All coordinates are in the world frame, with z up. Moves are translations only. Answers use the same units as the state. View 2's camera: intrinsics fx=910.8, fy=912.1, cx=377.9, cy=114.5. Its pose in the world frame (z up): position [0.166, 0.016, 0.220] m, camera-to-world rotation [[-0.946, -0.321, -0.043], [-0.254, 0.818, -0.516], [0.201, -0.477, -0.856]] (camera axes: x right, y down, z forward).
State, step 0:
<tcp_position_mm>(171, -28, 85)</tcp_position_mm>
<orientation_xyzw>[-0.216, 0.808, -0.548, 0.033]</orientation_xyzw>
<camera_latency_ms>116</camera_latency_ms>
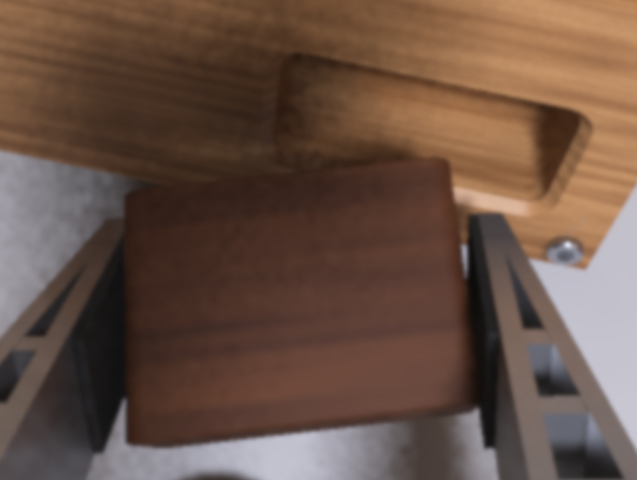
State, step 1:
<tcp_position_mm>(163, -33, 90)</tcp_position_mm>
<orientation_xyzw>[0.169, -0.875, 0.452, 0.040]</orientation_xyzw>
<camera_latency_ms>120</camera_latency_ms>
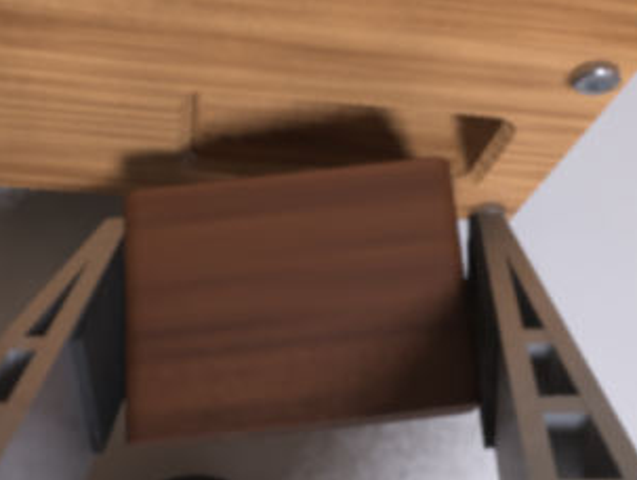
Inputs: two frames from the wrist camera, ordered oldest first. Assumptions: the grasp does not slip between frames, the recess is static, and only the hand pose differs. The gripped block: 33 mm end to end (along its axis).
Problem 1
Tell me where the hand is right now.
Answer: (163, -33, 90)
